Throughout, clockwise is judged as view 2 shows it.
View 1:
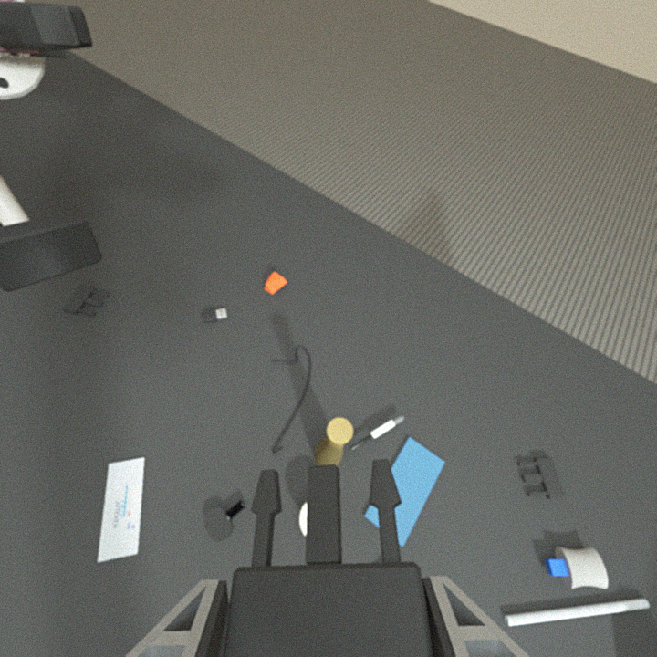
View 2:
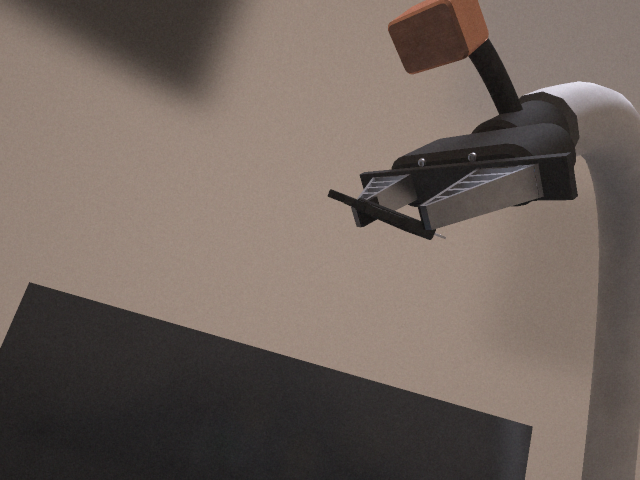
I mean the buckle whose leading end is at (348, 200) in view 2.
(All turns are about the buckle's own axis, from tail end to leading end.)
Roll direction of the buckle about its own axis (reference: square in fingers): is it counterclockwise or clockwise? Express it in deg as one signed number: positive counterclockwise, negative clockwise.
-15
